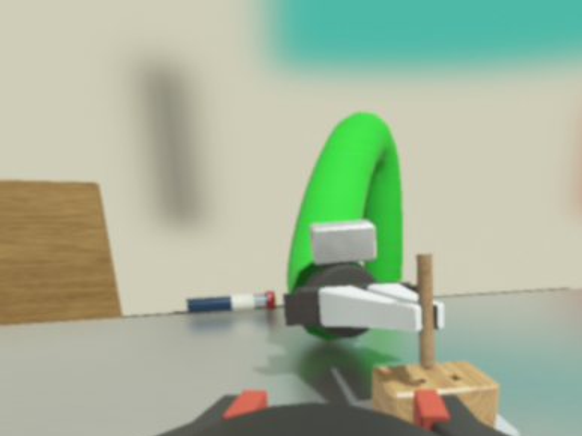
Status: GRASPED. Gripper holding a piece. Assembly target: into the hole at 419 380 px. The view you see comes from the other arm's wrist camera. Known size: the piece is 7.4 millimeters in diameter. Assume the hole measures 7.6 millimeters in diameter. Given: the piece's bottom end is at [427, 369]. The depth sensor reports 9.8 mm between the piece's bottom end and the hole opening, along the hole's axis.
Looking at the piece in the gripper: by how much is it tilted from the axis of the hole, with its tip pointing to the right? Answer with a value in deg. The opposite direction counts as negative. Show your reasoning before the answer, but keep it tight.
Tip at [427, 369]
50 mm back along its center line: [424, 263]
If it were straight, that would be at [432, 263]
The difference has a component of 7.9 px to the left
At about 2.23 px/mm, that's 7.9 / 2.23 = 3.5 mm
Its rear end leans asin(3.5 / 50) = 4° that way, so its tip points to the right
Answer: 4

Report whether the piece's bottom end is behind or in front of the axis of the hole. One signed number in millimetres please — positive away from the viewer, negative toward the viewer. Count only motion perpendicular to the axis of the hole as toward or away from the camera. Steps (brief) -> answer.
Tip at [427, 369], hole at [419, 380]
Gap along the axis ≈ 9.8 mm
Pushed straight in, it lands at [426, 388]
Its miss has a component of 7.5 px toward the viewer
Scale that way ≈ 0.74 px/mm
Offset = 7.5 / 0.74 = 10.1 mm
Answer: -10.1
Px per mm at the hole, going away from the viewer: 0.7
